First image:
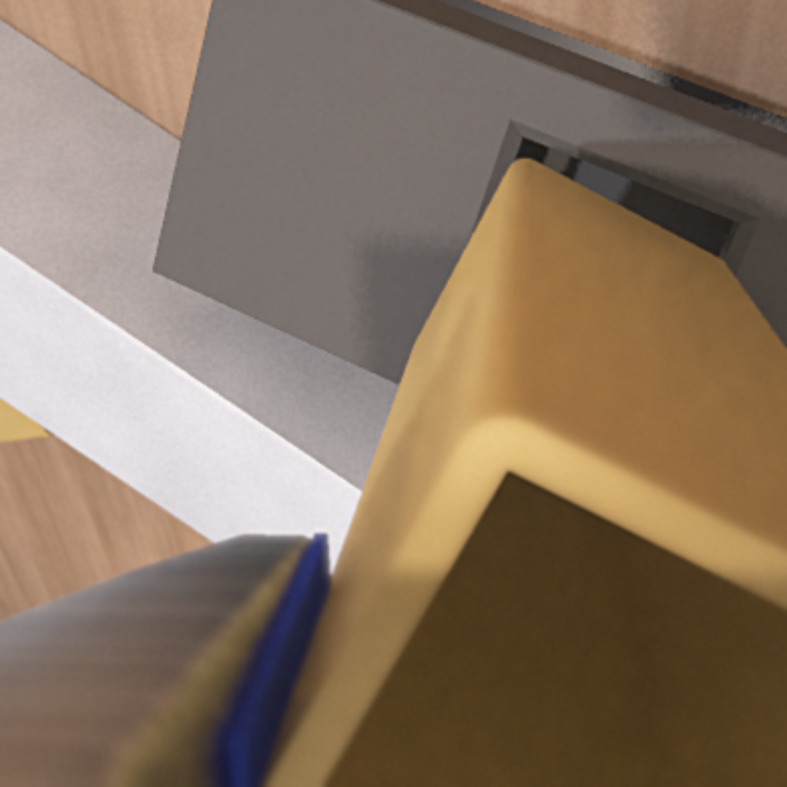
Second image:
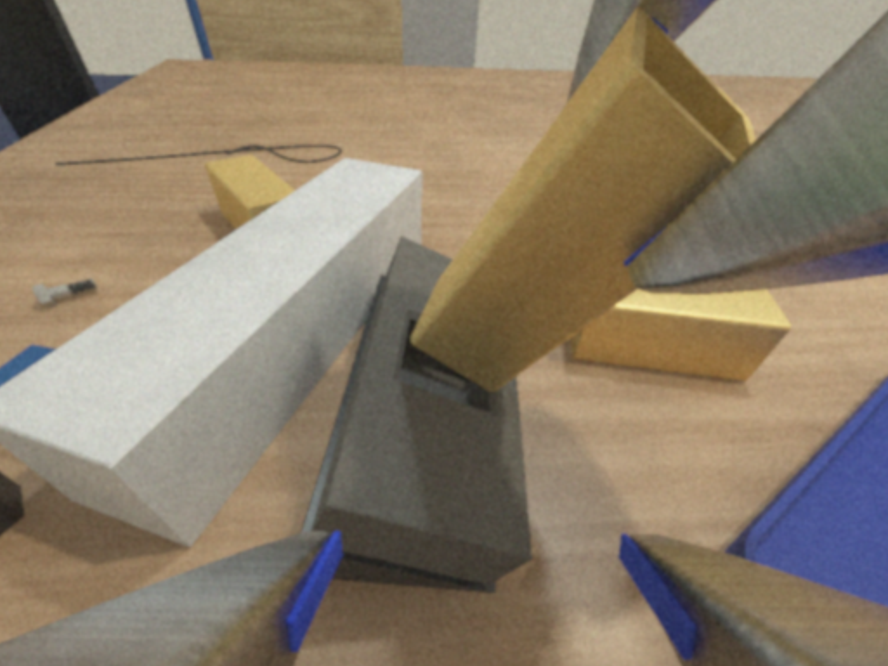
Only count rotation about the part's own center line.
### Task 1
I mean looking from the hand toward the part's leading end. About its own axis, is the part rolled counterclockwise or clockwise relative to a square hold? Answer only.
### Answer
clockwise
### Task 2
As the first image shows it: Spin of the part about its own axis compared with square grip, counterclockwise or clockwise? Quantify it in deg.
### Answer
29° clockwise
